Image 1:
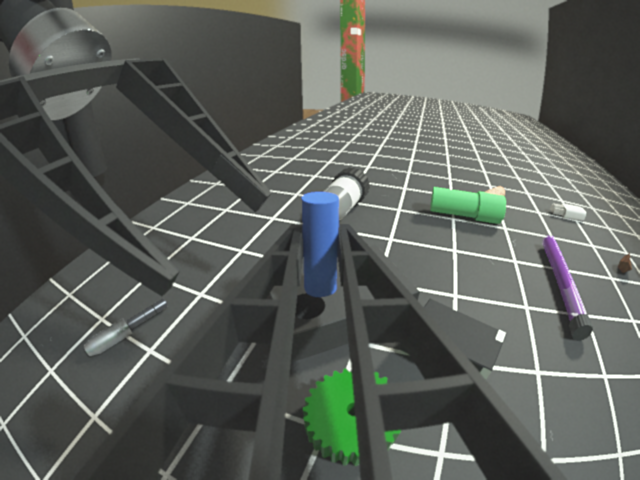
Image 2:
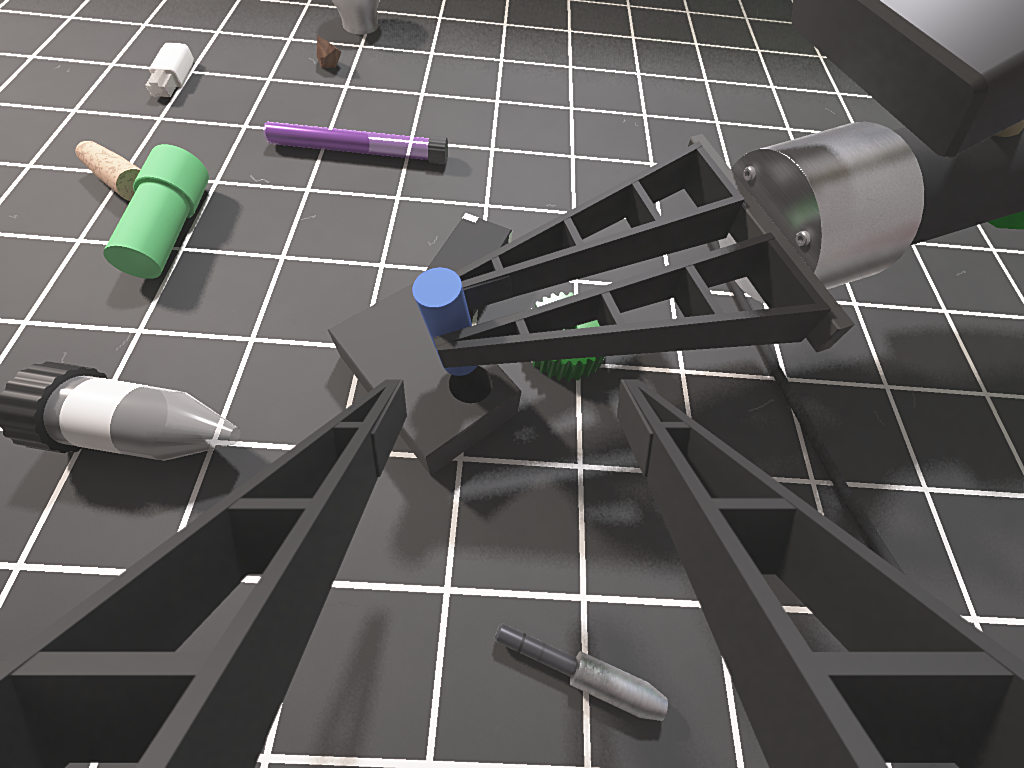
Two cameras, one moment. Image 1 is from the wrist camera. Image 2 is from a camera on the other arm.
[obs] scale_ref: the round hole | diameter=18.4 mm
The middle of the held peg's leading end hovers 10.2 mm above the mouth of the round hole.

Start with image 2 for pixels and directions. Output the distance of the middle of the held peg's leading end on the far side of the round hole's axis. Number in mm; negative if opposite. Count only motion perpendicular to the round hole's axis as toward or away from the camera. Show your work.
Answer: Image 2: bottom at (460, 358), round hole at (470, 383)
Image 1: bottom at (320, 287), round hole at (307, 305)
Let g be the gap along the axis, d the offset away from image 2's camera, and s the offset to the right in image 2
s ≈ -3.8 mm
In image 2 it looks 10.1 mm out along the axis: 0.47 g + 0.88 d + 0.02 s = 10.1
In image 1 it looks 8.4 mm out along the axis: 0.69 g - 0.22 d - 0.69 s = 8.4
Solving: g = 10.3 mm, d = 6.1 mm
=> 6.1

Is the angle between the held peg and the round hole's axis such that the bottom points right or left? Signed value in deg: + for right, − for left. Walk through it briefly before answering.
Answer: Bottom at (460, 358)
30 mm back along its center line: (446, 315)
If it were straight, that would be at (458, 313)
The difference has a component of 11.7 px left
At about 2.91 px/mm, that's 11.7 / 2.91 = 4.0 mm
Its top leans asin(4.0 / 30) = 8° that way, so its bottom points right
=> 8

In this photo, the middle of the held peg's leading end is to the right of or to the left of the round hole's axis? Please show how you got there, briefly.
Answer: Bottom at (460, 358), round hole at (470, 383)
Gap along the axis ≈ 10.2 mm
Pushed straight in, it lands at (461, 371)
Its miss has a component of 9.1 px left
Scale that way ≈ 2.39 px/mm
Offset = 9.1 / 2.39 = 3.8 mm
=> Left
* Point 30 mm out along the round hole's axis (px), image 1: (304, 258)
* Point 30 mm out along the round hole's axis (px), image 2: (470, 344)
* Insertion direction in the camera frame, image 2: [-0.07, 0.47, 0.88]
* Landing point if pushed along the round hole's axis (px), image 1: (320, 302)

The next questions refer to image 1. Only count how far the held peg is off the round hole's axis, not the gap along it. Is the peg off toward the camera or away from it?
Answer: away

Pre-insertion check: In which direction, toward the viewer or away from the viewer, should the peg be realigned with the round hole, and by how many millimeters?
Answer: Toward the viewer, 2.0 mm
